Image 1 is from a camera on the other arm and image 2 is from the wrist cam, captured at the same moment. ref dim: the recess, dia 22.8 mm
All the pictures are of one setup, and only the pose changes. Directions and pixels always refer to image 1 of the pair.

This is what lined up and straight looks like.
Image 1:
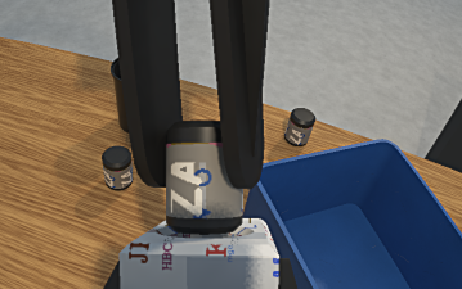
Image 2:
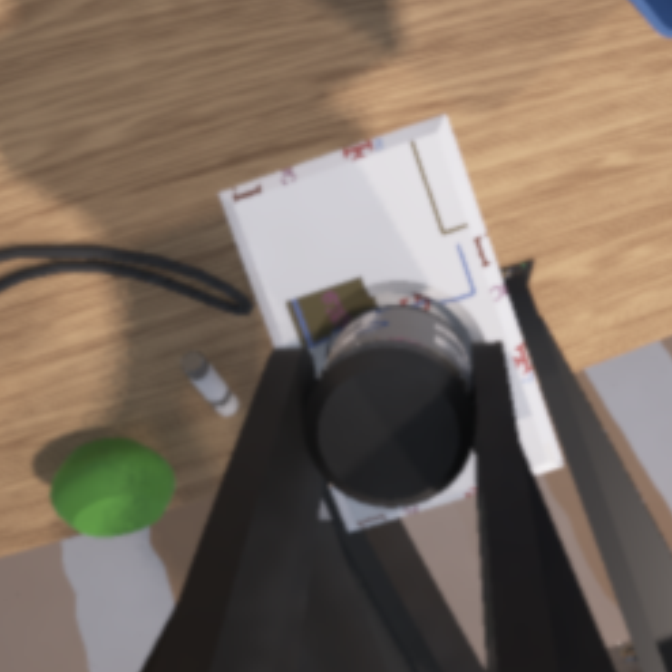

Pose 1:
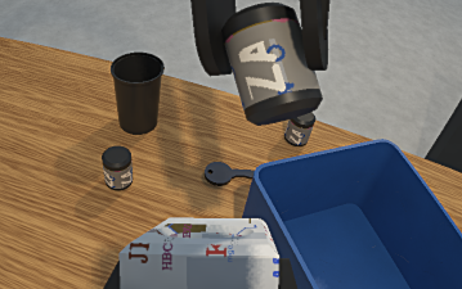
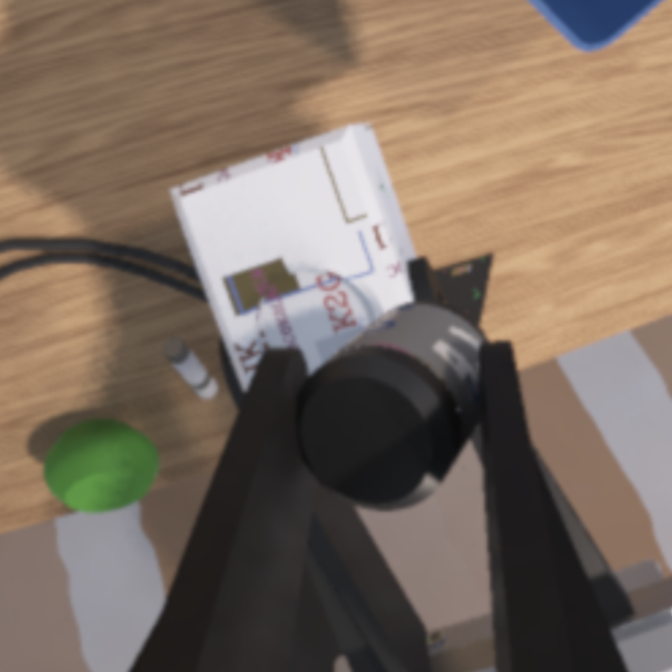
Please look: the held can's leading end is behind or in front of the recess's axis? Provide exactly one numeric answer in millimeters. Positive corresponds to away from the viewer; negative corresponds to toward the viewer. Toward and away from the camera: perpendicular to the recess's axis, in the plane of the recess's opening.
-4.5
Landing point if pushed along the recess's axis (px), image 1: x=285, y=233
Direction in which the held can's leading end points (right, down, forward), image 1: [0.27, 0.96, 0.05]
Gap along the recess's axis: 30.5 mm

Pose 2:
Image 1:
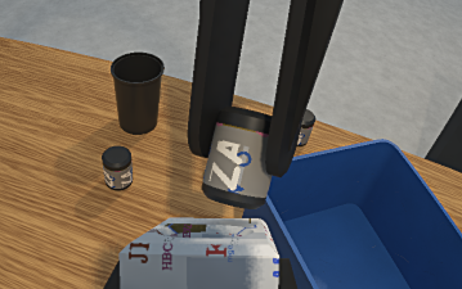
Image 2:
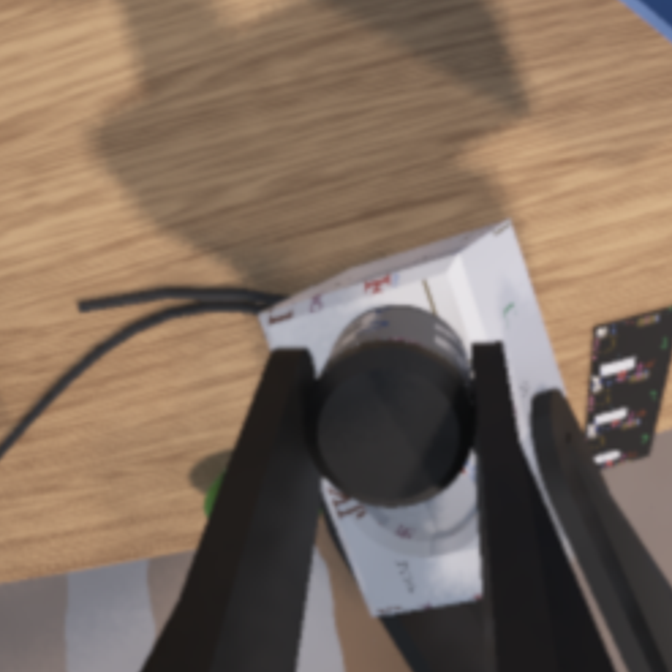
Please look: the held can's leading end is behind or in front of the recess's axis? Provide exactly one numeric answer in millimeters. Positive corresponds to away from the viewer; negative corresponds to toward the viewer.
19.5
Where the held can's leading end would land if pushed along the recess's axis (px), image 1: x=231, y=222
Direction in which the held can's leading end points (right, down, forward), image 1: [-0.23, 0.96, 0.16]
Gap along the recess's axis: 6.5 mm

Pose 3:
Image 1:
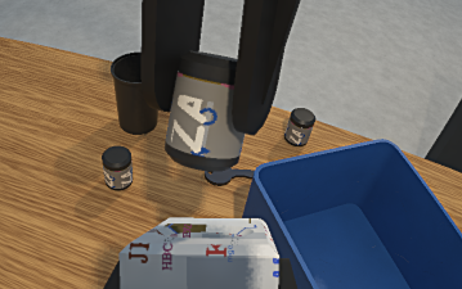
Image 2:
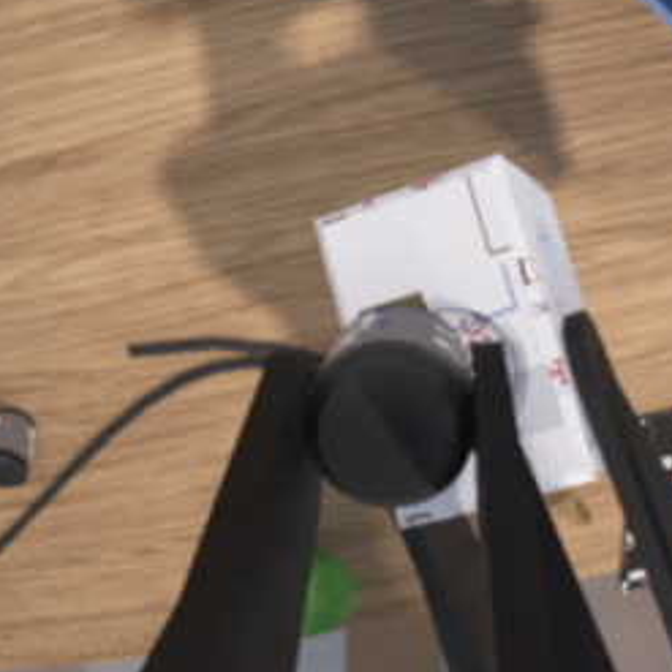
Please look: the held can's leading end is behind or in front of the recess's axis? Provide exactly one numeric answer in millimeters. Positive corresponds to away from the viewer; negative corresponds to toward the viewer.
2.5
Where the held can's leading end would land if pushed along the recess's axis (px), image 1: x=200, y=229
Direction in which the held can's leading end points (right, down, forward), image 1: [-0.21, 0.91, 0.37]
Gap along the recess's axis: 19.0 mm
